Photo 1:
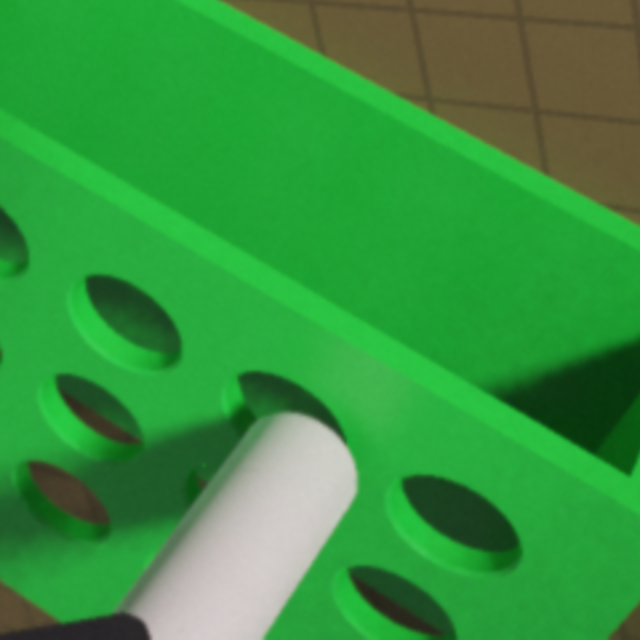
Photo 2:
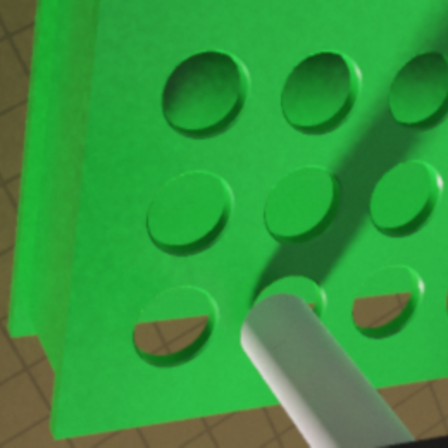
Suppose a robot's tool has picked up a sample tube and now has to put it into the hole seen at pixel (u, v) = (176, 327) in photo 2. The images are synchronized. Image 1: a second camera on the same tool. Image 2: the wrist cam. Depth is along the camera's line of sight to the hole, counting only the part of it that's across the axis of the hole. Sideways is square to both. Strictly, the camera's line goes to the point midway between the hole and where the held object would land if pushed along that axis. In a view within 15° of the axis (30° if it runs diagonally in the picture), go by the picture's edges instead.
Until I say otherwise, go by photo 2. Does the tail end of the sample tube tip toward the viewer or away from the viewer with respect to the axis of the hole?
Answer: Away
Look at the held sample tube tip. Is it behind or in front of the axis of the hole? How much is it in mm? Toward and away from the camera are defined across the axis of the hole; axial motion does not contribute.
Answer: 7.8 mm behind
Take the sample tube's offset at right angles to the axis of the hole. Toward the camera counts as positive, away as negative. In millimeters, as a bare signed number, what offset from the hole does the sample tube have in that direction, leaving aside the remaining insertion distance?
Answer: -7.8
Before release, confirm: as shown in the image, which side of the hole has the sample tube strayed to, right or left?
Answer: Right
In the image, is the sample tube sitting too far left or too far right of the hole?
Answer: Right
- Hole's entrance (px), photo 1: (452, 526)
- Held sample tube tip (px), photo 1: (305, 456)
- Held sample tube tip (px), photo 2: (272, 322)
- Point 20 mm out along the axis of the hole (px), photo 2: (235, 416)
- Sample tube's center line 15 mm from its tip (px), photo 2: (326, 393)
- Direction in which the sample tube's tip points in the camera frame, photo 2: [-0.49, -0.39, 0.78]
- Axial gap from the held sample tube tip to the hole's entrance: 1.7 mm
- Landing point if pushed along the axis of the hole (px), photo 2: (267, 315)
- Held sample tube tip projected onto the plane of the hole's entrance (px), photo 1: (313, 442)
